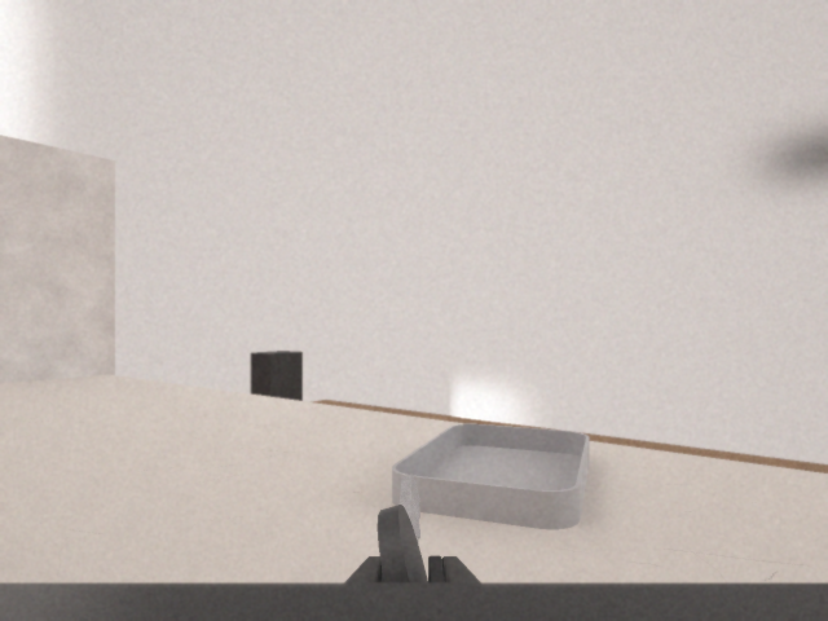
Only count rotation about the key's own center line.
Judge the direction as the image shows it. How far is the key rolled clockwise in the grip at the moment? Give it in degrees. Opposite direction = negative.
-17
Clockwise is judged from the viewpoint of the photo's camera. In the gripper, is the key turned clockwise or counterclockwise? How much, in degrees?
counterclockwise, 17°
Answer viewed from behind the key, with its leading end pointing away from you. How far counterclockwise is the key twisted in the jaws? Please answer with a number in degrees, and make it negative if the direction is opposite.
17
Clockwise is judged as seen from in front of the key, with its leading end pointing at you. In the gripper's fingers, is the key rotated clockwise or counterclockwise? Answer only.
clockwise
